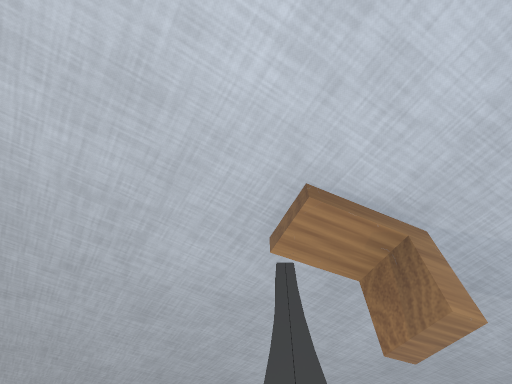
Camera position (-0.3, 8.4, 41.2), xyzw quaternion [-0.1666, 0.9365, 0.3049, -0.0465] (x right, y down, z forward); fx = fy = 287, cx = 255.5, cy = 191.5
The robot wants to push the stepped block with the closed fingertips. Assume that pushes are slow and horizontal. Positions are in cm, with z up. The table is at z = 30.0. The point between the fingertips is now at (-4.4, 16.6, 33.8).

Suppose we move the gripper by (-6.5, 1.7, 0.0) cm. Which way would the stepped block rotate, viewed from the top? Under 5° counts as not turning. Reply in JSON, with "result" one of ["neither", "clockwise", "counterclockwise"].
{"result": "counterclockwise"}

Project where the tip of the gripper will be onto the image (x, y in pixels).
(398, 323)

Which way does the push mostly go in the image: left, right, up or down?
right

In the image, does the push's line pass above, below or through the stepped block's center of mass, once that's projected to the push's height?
Below it
